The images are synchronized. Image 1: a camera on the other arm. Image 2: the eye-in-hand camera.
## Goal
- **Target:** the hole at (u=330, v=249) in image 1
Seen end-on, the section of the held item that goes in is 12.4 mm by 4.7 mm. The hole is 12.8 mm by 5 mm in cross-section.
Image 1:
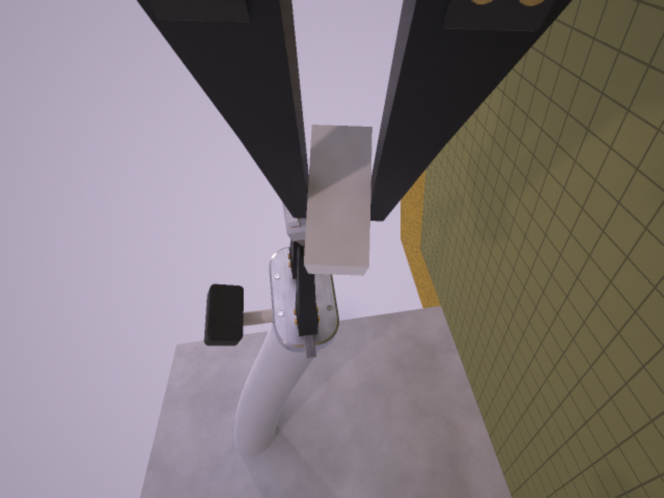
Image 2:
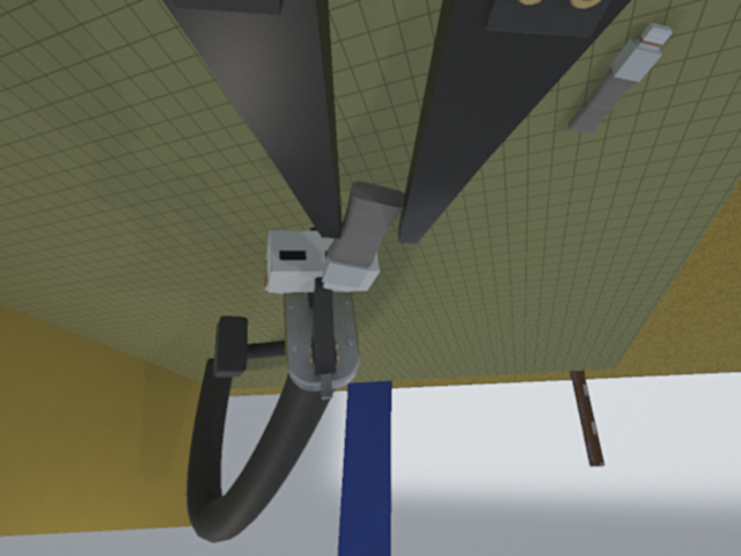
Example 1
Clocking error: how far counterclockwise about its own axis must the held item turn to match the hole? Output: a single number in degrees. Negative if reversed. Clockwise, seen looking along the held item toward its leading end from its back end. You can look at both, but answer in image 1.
11.6
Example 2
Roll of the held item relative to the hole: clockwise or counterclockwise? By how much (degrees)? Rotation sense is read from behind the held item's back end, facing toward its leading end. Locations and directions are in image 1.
Clockwise, 11.6°
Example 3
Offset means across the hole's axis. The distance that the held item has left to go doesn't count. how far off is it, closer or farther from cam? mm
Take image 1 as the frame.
farther, 24 mm
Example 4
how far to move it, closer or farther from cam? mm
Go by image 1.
closer, 24 mm
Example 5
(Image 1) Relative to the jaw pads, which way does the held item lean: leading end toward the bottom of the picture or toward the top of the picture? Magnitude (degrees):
Down, 14.0°
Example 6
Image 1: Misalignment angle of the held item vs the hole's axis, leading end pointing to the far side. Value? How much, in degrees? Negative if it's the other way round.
-0.2
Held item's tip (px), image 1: x=291, y=209
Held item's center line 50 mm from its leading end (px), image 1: x=304, y=233
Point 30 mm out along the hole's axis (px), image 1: x=331, y=261
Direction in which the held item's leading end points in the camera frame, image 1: [-0.05, -0.18, -0.98]
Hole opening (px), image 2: x=292, y=255
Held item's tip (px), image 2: x=336, y=285
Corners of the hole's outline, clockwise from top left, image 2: x=279, y=250, x=305, y=250, x=306, y=259, x=280, y=259
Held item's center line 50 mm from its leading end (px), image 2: x=363, y=227
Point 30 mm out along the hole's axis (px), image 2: x=300, y=223
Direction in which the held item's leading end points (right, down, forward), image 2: [-0.28, 0.46, 0.85]
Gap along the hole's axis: 5 mm
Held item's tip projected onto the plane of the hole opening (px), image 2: x=334, y=290
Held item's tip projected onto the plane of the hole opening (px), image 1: x=289, y=206
